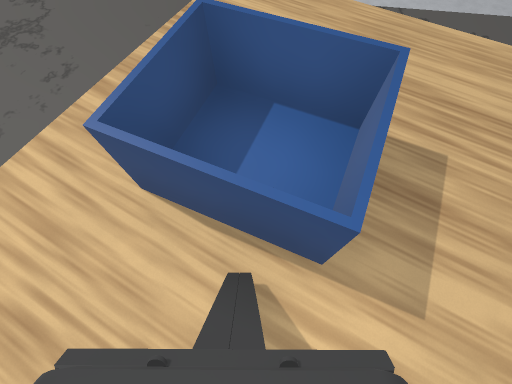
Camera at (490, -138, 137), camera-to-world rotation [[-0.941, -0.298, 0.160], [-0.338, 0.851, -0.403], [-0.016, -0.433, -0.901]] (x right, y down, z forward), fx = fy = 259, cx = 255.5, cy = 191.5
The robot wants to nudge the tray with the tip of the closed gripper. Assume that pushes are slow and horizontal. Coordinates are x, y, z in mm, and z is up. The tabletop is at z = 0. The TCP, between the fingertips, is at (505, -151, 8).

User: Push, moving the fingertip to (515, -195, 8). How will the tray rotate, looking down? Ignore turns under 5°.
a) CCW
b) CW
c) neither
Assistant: c

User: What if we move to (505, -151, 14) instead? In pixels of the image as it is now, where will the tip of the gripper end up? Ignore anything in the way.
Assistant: (238, 273)
